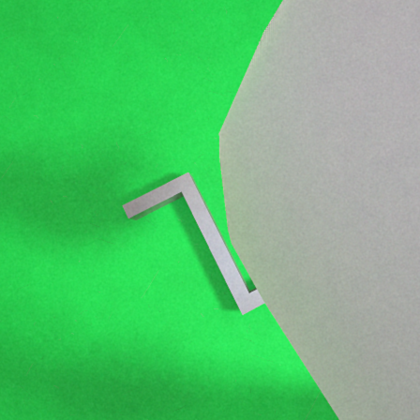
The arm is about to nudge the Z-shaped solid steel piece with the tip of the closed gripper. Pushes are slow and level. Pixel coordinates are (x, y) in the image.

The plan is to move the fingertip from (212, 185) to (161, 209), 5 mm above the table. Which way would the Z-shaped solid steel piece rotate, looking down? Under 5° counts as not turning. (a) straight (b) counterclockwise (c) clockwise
b

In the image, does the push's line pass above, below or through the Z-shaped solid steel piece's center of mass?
Above it

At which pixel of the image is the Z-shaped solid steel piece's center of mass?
(216, 241)

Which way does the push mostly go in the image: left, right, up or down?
left
